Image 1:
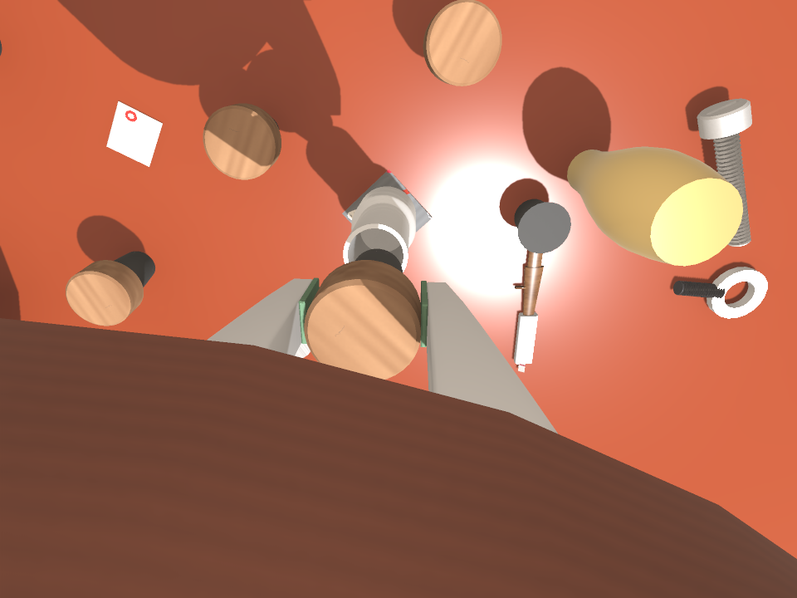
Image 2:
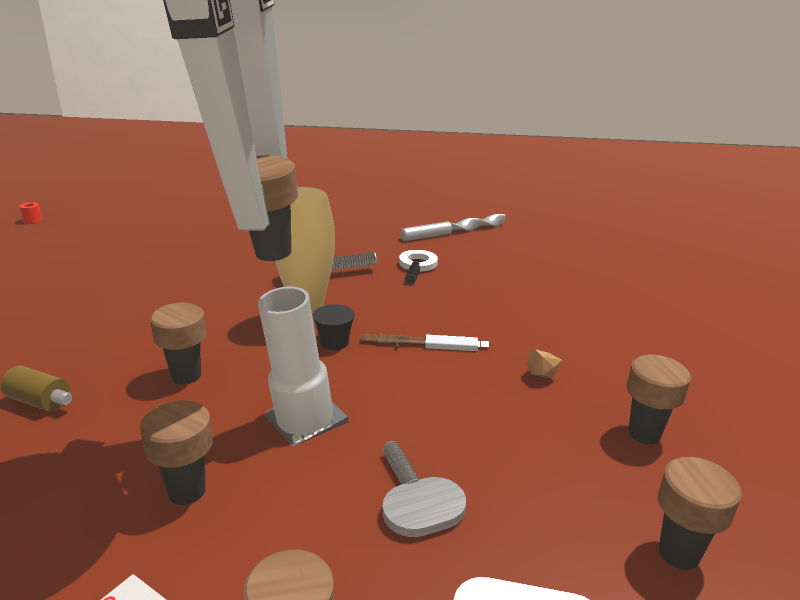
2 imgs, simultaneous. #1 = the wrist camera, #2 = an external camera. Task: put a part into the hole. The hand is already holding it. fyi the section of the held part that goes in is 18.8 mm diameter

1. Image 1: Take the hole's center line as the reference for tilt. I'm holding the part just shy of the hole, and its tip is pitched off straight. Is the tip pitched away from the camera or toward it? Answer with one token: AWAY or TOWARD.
TOWARD
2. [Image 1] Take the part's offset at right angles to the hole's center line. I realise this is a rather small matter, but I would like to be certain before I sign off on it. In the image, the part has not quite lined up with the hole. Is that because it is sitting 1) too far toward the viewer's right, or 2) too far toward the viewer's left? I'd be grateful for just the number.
1
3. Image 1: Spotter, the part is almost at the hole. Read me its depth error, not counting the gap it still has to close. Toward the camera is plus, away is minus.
+2 mm
